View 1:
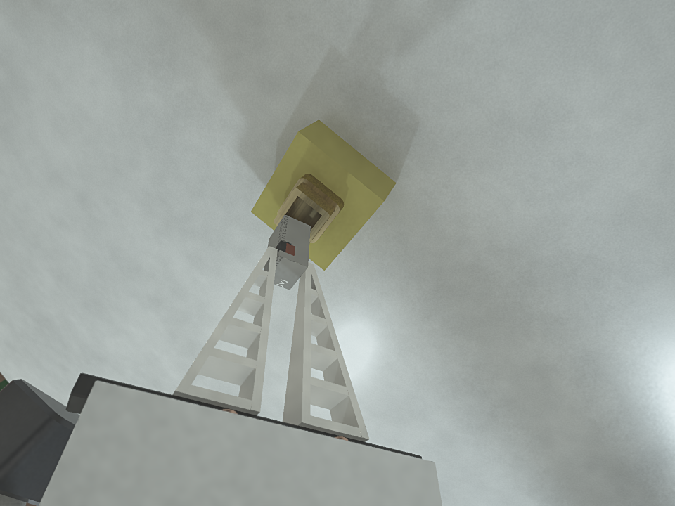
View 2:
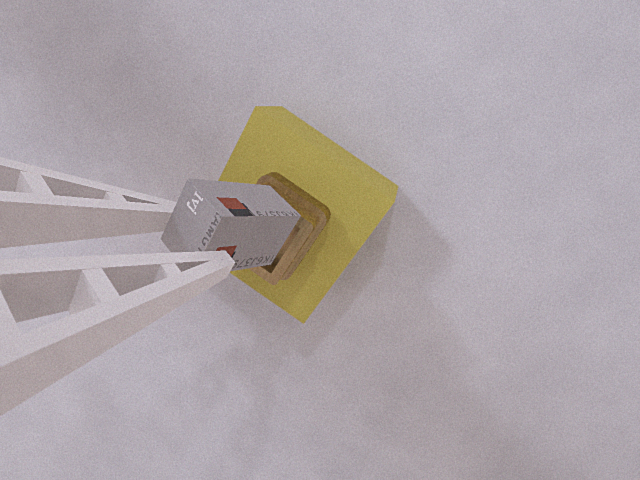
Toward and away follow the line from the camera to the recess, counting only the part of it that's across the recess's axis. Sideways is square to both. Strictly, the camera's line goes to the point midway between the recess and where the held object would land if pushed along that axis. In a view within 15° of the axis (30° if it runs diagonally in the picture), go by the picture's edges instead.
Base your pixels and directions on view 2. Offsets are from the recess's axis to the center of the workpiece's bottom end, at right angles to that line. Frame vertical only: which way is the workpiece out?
Toward the top
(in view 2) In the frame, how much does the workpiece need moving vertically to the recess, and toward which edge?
6 mm, toward the bottom edge
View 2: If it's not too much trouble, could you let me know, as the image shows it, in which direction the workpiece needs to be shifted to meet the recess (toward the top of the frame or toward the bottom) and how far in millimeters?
Toward the bottom of the frame, 6 mm
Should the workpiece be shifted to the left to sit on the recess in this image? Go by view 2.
Yes
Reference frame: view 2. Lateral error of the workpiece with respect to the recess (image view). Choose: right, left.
Right
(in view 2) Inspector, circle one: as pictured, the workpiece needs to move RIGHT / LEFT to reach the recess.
Left
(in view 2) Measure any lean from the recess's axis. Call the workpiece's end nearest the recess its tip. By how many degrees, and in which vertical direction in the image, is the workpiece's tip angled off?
13° down
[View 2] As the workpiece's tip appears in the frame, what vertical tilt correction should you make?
Tip tilted up
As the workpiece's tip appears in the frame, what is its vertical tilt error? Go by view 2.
Tip tilted down
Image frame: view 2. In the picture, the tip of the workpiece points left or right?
right
